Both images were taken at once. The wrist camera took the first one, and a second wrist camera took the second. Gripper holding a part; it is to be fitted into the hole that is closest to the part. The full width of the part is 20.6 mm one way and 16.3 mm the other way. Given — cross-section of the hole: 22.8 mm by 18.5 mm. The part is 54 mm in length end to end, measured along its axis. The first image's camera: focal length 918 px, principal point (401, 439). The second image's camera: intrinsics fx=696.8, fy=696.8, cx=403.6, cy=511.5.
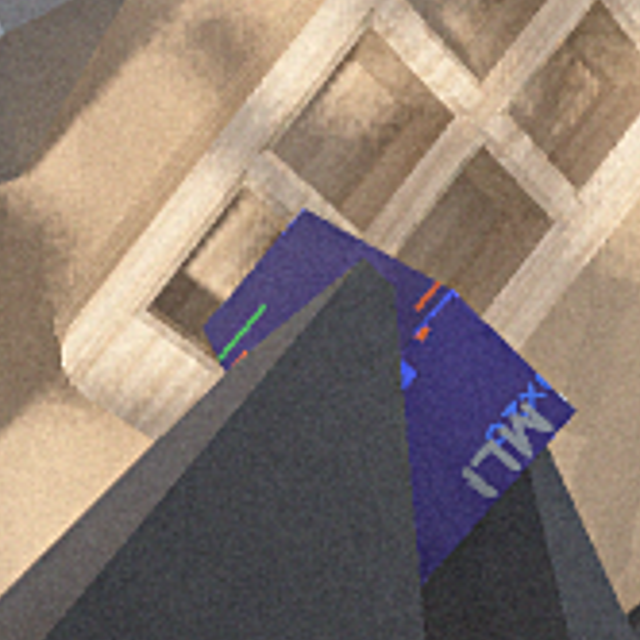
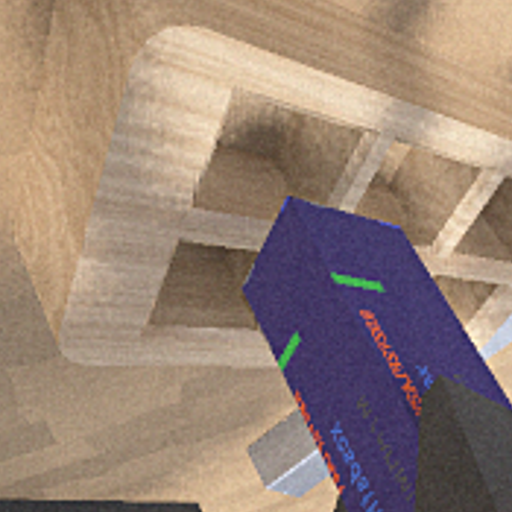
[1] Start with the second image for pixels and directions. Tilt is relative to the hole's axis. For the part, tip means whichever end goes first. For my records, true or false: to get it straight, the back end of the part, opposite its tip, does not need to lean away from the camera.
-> False
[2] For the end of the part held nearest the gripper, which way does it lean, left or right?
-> left
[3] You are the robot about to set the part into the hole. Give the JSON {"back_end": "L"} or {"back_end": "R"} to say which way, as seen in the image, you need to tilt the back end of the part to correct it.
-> {"back_end": "R"}
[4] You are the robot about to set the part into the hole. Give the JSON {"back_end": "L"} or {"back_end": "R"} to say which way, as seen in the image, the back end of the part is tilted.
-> {"back_end": "L"}
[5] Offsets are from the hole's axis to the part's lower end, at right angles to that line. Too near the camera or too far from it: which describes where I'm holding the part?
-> Too far from it.
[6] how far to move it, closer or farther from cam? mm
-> closer, 3.9 mm
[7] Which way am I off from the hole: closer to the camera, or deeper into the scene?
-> Deeper into the scene.
